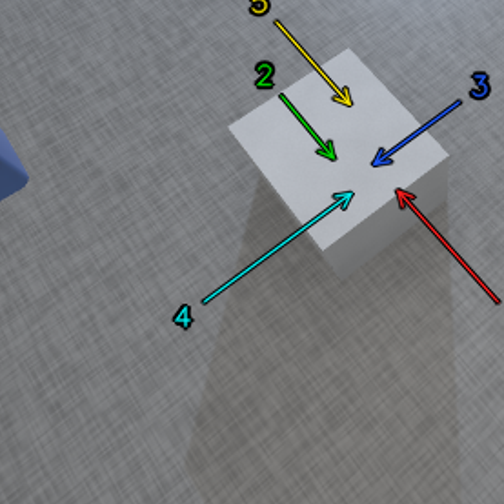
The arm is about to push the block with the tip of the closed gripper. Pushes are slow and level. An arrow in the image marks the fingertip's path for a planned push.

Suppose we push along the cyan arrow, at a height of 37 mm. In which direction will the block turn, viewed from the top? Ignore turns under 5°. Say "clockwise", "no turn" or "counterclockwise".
counterclockwise

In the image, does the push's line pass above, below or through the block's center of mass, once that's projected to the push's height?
Below it

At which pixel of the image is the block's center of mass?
(345, 165)

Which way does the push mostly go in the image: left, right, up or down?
right
